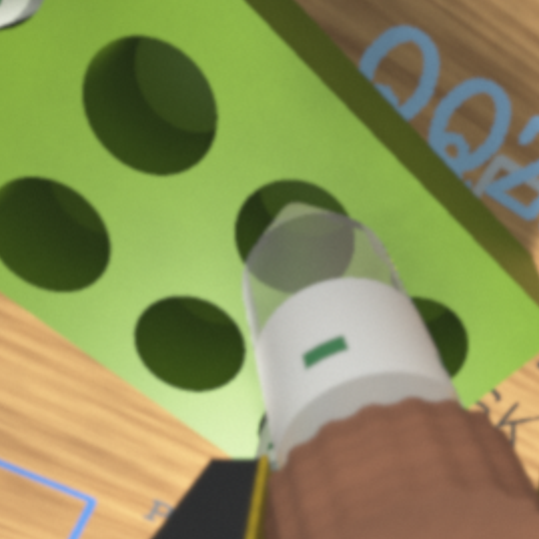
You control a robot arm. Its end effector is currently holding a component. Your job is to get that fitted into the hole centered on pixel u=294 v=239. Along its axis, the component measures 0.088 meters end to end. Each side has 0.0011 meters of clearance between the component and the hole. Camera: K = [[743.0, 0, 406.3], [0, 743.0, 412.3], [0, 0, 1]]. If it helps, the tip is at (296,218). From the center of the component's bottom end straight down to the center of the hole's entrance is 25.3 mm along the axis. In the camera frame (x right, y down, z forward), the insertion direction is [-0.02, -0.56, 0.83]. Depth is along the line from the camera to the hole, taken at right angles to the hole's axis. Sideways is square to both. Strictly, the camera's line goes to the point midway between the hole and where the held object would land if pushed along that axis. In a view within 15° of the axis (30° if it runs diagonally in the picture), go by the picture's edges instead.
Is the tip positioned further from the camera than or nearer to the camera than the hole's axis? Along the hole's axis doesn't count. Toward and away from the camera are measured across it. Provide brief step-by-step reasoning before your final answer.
Tip at (296,218), hole at (294,239)
Gap along the axis ≈ 25.3 mm
Pushed straight in, it lands at (308,179)
Its miss has a component of 61.0 px nearer to the camera
Scale that way ≈ 4.19 px/mm
Offset = 61.0 / 4.19 = 14.6 mm
Final answer: Nearer
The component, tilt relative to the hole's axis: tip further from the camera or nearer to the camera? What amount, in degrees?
Nearer, 3°
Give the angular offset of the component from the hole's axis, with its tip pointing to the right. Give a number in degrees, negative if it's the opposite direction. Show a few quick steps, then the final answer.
Tip at (296,218)
50 mm back along its center line: (351,377)
If it were straight, that would be at (258,341)
The difference has a component of 100.8 px to the right
At about 7.0 px/mm, that's 100.8 / 7.0 = 14.4 mm
Its tail end leans asin(14.4 / 50) = 17° that way, so its tip points to the left
Final answer: -17
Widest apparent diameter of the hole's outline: 123 px
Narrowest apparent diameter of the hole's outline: 112 px
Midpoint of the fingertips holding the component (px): (406,488)
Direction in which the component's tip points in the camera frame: [-0.27, -0.66, 0.71]
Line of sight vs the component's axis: 29°
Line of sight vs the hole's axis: 22°
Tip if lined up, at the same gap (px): (281,284)
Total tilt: 17°
